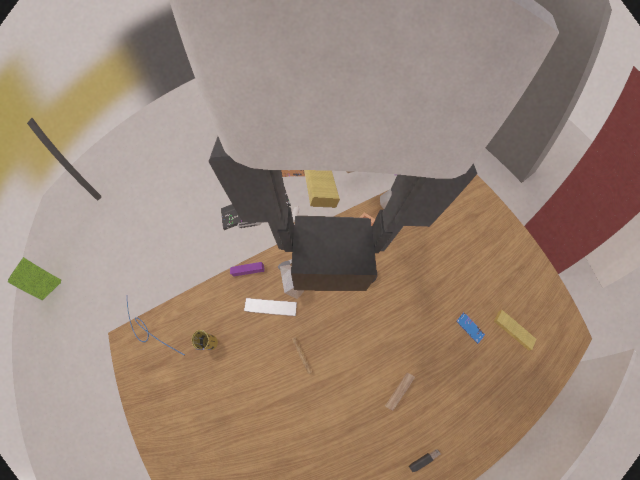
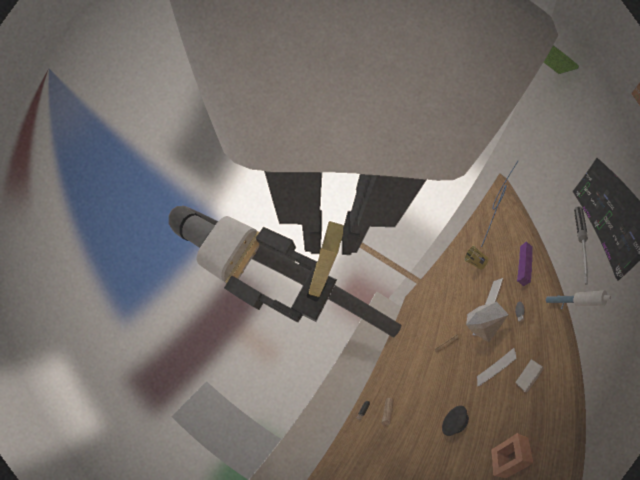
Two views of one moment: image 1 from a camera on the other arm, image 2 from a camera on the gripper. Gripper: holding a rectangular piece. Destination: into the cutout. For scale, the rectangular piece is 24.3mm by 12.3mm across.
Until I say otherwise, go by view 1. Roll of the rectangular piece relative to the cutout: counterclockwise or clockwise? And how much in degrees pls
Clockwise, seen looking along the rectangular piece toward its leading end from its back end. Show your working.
Across its leading end, its midline runs from (311, 201) to (338, 203)
Matched to the cutout, that would run from (311, 203) to (338, 201)
So it's rolled about 13° counterclockwise
So: 13 degrees counterclockwise
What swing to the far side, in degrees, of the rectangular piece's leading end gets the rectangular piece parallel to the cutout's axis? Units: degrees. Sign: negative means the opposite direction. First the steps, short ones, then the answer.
Leading end at (325, 202)
30 mm back along its center line: (319, 178)
If it were straight, that would be at (324, 178)
The difference has a component of 0.5 px to the far side
At about 0.75 px/mm, that's 0.5 / 0.75 = 0.7 mm
Its back end leans asin(0.7 / 30) = 1° that way, so its leading end points to the near side
So: 1
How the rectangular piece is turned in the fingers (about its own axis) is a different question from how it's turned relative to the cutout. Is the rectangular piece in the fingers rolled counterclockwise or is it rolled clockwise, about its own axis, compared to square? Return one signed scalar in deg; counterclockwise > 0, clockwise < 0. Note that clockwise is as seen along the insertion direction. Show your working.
Across its leading end, its midline runs from (311, 201) to (338, 203)
Square in the fingers, that would run from (312, 199) to (337, 205)
So it's rolled about 13° clockwise
So: -13
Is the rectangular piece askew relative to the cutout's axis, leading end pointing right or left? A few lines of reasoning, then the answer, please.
Leading end at (325, 202)
30 mm back along its center line: (319, 178)
If it were straight, that would be at (324, 178)
The difference has a component of 5.2 px left
At about 1.07 px/mm, that's 5.2 / 1.07 = 4.9 mm
Its back end leans asin(4.9 / 30) = 9° that way, so its leading end points right
So: right
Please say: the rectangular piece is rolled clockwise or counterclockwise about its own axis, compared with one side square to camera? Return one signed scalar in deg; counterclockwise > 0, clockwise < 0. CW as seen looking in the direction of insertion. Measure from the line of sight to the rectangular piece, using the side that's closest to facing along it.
24
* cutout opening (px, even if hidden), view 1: (325, 227)
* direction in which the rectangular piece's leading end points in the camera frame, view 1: [0.15, 0.84, -0.52]
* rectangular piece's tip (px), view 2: (316, 285)
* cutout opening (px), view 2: (316, 289)
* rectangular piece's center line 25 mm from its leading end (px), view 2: (319, 277)
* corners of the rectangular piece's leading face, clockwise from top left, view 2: (313, 273), (324, 276), (319, 296), (308, 293)
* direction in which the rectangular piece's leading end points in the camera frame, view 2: [-0.12, 0.49, 0.86]
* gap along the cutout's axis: 25.4 mm
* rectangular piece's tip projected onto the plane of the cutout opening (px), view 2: (316, 289)
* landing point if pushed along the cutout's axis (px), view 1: (325, 227)
